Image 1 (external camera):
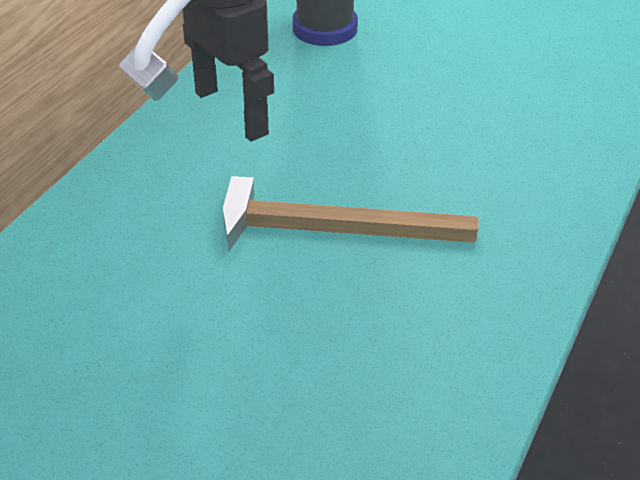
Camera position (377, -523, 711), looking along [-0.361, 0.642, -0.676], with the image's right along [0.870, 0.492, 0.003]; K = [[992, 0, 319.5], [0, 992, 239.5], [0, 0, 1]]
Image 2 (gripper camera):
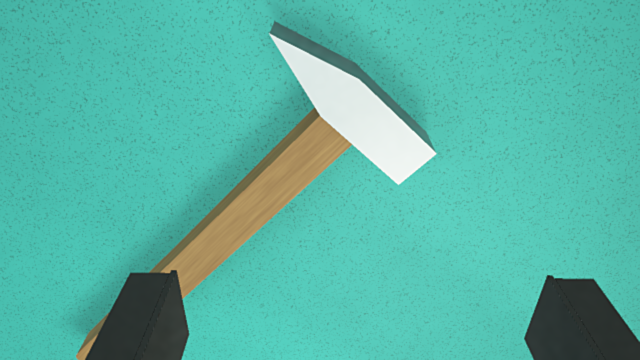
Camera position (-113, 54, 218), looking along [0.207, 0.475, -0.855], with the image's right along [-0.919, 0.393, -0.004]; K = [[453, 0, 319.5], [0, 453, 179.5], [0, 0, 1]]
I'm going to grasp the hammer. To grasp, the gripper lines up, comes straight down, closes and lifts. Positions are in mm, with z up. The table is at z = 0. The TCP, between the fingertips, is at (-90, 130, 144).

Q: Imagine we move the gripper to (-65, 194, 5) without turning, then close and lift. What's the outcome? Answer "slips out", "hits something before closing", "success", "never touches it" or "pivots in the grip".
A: hits something before closing

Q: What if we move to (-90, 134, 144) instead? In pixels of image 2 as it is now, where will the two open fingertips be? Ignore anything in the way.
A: (193, 314) and (537, 318)

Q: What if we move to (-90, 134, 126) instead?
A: (207, 262) and (511, 266)
